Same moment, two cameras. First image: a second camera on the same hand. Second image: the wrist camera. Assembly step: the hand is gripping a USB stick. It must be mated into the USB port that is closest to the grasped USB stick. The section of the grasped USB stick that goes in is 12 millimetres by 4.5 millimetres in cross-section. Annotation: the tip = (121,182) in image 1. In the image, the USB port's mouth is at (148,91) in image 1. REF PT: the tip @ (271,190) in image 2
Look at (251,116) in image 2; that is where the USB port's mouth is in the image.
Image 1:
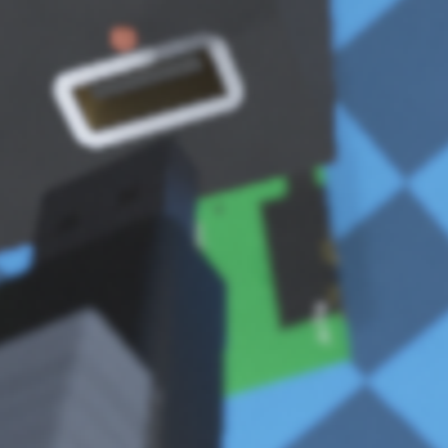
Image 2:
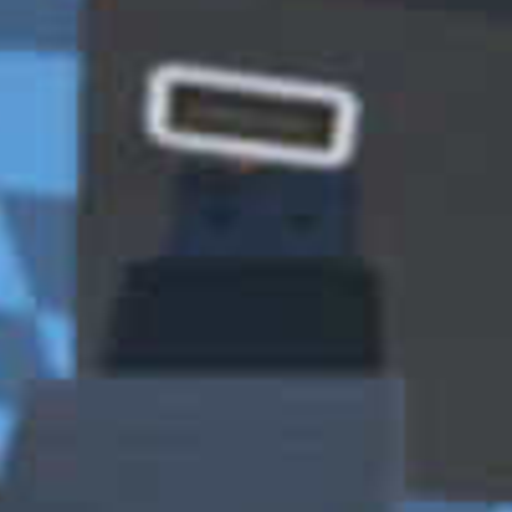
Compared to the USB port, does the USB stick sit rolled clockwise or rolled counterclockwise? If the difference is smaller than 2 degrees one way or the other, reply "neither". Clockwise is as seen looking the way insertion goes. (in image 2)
Counterclockwise

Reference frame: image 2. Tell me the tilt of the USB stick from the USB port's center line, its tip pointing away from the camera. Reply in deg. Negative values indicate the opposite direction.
4

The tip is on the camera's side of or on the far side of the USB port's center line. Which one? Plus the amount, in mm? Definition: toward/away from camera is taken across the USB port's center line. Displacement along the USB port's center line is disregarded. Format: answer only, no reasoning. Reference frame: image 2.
Camera's side, 1.8 mm

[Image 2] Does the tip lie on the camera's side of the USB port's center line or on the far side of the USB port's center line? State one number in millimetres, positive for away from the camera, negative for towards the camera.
-1.8
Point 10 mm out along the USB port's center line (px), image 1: (136,159)
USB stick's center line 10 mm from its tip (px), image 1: (109,268)
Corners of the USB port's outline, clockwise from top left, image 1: (66,86), (209,44), (231,95), (90,135)
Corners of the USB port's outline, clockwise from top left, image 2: (167,77), (341,101), (333,153), (163,131)
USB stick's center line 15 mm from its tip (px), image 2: (249,345)
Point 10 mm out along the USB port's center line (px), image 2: (237,209)
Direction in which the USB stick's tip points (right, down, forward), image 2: [0.00, -0.61, 0.79]
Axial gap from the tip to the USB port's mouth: 9.7 mm
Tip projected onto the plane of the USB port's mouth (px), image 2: (282,101)
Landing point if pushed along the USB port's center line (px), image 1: (133,115)
